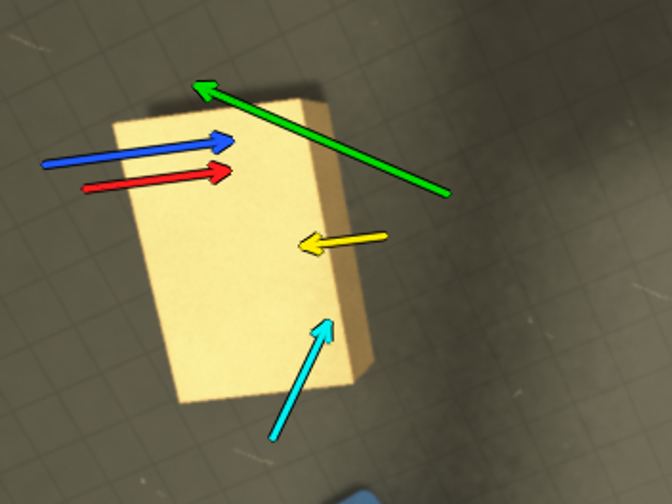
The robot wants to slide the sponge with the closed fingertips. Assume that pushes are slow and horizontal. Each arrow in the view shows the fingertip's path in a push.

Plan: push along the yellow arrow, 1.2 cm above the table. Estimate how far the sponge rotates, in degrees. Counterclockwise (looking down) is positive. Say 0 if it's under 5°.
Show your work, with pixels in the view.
The push goes from (384, 235) to (303, 245).
In the view, it goes mostly left.
The center of mass is at (254, 252).
The push's line passes through the center of mass.
Pushing left, through the center of mass, slides it with almost no turn.
Answer: 0
